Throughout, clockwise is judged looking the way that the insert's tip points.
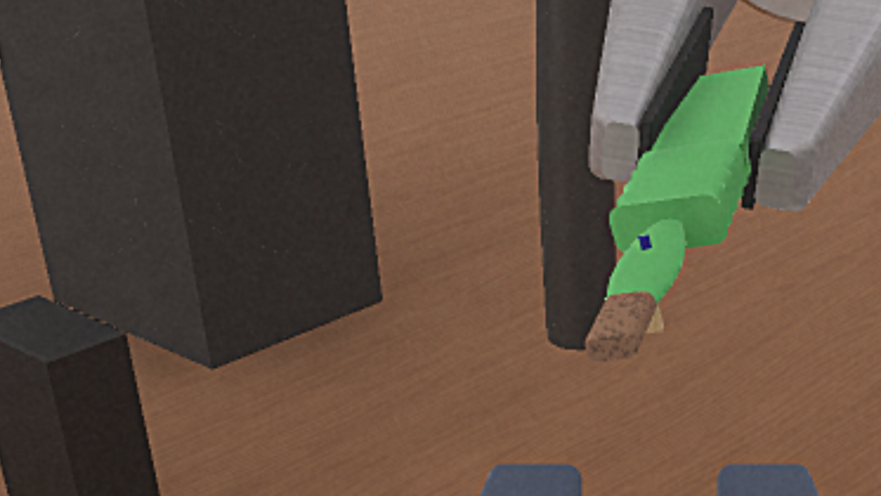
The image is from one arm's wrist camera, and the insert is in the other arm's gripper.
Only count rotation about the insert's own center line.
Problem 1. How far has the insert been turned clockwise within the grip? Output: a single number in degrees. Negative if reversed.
19.6
